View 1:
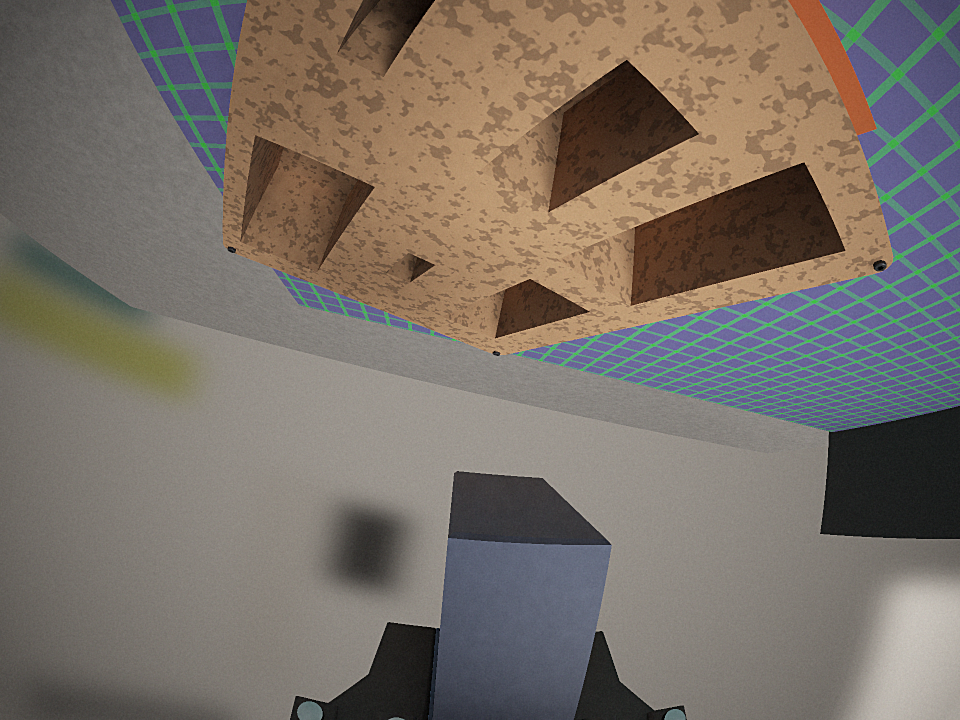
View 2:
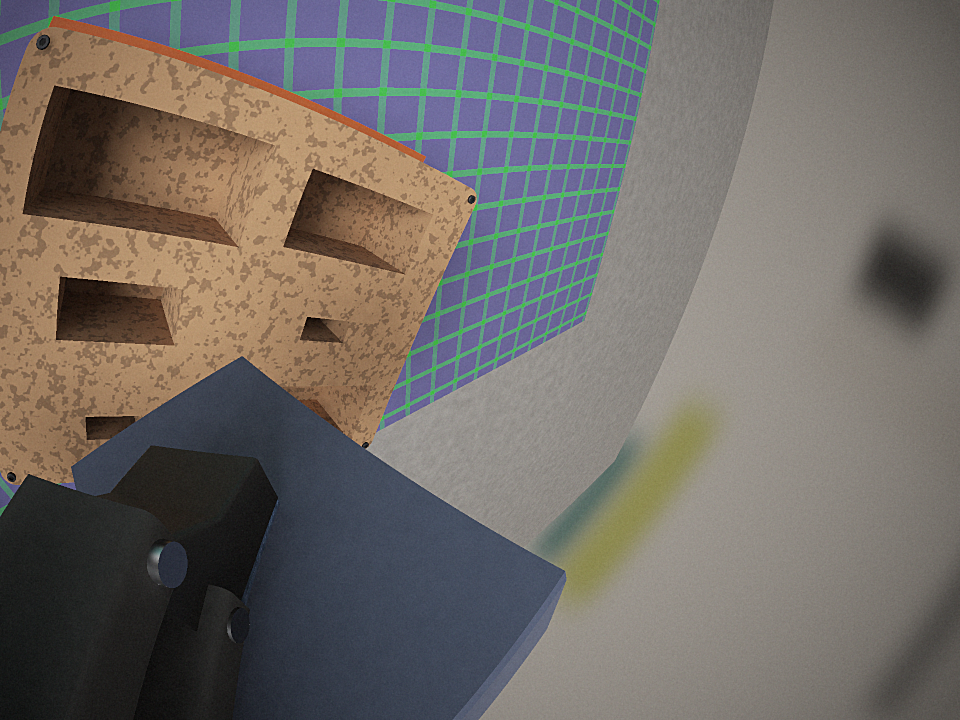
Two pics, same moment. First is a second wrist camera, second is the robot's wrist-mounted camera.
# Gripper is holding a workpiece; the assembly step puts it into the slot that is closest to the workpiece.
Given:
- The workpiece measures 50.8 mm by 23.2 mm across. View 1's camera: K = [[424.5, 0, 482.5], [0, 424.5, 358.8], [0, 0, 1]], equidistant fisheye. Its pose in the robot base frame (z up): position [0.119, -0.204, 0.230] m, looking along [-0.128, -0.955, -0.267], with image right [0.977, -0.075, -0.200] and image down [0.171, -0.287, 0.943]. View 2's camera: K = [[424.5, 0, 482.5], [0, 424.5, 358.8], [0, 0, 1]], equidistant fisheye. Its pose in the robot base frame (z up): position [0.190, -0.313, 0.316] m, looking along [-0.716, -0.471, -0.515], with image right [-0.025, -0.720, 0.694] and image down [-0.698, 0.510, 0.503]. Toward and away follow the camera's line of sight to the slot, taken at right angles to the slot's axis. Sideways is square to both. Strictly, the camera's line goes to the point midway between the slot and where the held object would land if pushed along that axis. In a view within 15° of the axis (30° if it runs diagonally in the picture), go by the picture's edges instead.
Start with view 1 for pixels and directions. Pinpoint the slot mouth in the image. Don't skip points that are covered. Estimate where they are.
(580, 149)

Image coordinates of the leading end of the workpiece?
(511, 497)

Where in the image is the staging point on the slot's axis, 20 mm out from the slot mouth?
(573, 212)

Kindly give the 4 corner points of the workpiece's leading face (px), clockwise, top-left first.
(457, 471), (542, 477), (606, 538), (453, 531)

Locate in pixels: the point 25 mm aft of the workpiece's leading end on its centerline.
(498, 609)

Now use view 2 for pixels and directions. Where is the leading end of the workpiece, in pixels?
(175, 443)

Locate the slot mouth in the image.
(119, 313)

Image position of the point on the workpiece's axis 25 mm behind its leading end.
(215, 502)

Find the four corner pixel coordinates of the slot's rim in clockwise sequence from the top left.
(59, 276), (184, 289), (174, 345), (56, 339)

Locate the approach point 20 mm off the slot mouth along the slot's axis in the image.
(121, 338)

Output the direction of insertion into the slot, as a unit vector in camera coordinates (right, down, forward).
[-0.69, -0.50, 0.51]

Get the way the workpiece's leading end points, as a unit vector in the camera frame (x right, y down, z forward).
[-0.81, -0.34, 0.48]

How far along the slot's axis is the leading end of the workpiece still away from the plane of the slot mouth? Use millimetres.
79.7 mm

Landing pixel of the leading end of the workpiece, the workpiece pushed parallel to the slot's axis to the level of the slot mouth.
(140, 306)

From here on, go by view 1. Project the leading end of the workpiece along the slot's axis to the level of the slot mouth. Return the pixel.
(566, 172)

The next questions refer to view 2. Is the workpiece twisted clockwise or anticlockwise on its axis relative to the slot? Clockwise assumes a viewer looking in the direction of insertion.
Anticlockwise

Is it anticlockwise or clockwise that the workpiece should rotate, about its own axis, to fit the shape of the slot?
Clockwise

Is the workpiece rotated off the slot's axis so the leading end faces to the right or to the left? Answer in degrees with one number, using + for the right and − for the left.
-8

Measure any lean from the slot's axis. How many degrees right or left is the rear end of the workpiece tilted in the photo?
8° right.

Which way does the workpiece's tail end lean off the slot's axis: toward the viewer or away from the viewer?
Toward

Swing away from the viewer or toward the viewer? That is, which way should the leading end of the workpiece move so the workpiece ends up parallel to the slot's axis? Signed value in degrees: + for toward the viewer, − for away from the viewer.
+9

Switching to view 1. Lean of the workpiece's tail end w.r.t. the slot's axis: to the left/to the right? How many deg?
5 degrees right

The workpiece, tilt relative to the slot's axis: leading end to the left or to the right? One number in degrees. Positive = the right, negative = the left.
-5
